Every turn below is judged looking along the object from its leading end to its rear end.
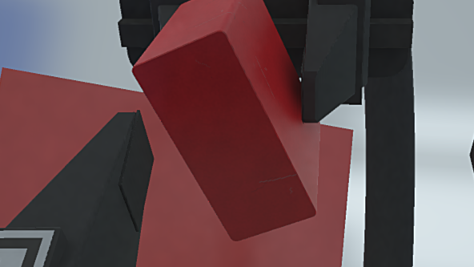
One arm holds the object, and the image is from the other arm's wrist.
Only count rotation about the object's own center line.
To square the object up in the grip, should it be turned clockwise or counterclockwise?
Clockwise
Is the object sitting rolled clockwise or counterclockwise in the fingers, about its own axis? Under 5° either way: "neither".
Counterclockwise
